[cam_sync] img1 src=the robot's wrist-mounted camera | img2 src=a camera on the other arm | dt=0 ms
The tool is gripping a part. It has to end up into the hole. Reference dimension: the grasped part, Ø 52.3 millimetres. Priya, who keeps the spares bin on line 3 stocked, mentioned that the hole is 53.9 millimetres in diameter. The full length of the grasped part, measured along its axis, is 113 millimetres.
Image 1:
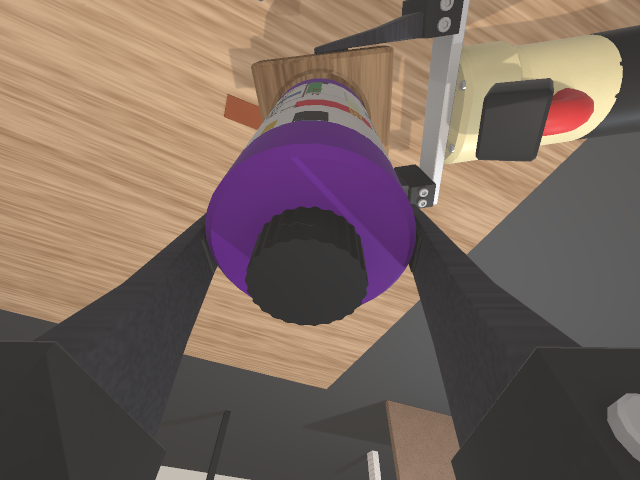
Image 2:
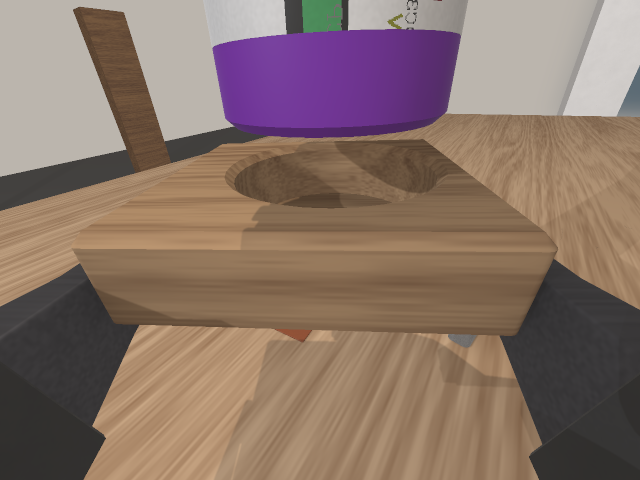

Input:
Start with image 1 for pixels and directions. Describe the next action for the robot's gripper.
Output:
It's lined up and straight, so slide it straight in.
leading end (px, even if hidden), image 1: [319, 133]
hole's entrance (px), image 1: [319, 127]
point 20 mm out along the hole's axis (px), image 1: [319, 138]
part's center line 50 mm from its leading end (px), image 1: [316, 170]
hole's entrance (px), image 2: [333, 164]
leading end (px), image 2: [333, 118]
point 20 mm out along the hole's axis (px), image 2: [333, 80]
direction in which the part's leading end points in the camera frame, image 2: [0.04, 0.86, 0.51]
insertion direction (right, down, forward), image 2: [0.04, 0.86, 0.51]
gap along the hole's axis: 11.6 mm
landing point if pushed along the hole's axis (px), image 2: [333, 164]
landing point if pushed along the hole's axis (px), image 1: [320, 127]
